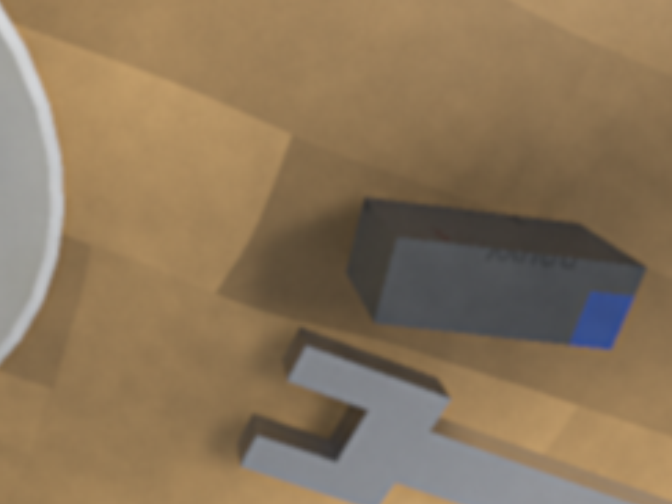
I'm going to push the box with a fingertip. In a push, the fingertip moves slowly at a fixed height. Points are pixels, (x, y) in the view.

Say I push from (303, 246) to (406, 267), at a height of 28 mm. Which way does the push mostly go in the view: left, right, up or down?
right

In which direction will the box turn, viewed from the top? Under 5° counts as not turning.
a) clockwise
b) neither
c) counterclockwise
b
